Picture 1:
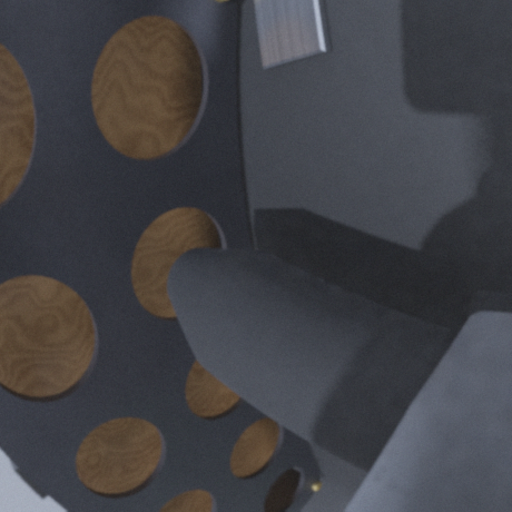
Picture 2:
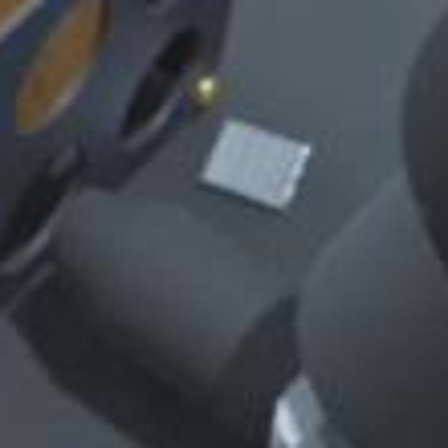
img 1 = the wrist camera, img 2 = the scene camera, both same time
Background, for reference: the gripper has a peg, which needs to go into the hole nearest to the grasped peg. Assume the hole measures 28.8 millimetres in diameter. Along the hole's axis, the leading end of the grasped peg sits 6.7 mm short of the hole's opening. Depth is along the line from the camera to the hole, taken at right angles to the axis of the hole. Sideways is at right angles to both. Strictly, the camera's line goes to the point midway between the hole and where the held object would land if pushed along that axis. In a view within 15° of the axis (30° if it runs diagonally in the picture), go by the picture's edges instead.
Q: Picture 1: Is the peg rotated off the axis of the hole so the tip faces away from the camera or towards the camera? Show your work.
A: If it were straight, the peg would be seen about 43° from end-on
It's seen about 44° from end-on
Its rear end leans 44 - 43 = 1° away from the camera, so its tip points towards the camera
=> towards
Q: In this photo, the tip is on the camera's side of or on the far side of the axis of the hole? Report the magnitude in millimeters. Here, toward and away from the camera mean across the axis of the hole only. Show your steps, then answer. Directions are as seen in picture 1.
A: Picture 1: tip at (195, 279), hole at (182, 266)
Picture 2: tip at (70, 222), hole at (41, 208)
Let g be the gap along the axis, d the offset away from picture 1's camera, and s the offset downward in picture 1
s ≈ 0.9 mm
In picture 1 it looks 3.9 mm out along the axis: 0.65 g + 0.76 d - 0.01 s = 3.9
In picture 2 it looks 6.1 mm out along the axis: 0.95 g - 0.01 d - 0.31 s = 6.1
Solving: g = 6.7 mm, d = -0.6 mm
=> 0.6 mm to the camera's side
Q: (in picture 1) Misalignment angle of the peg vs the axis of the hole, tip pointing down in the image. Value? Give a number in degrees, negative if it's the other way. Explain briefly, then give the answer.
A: Tip at (195, 279)
50 mm back along its center line: (391, 394)
If it were straight, that would be at (390, 387)
The difference has a component of 5.7 px down in the image
At about 5.71 px/mm, that's 5.7 / 5.71 = 1.0 mm
Its rear end leans asin(1.0 / 50) = 1° that way, so its tip points up in the image
=> -1
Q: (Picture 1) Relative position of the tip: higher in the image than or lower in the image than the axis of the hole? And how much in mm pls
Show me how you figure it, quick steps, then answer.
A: Tip at (195, 279), hole at (182, 266)
Gap along the axis ≈ 6.7 mm
Pushed straight in, it lands at (179, 268)
Its miss has a component of 3.5 px down in the image
Scale that way ≈ 4.01 px/mm
Offset = 3.5 / 4.01 = 0.9 mm
=> 0.9 mm lower
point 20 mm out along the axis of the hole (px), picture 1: (235, 303)
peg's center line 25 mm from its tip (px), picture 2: (176, 294)
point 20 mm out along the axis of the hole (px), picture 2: (127, 262)
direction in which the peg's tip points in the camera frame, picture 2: [-0.76, -0.50, 0.42]
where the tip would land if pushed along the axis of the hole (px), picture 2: (42, 204)
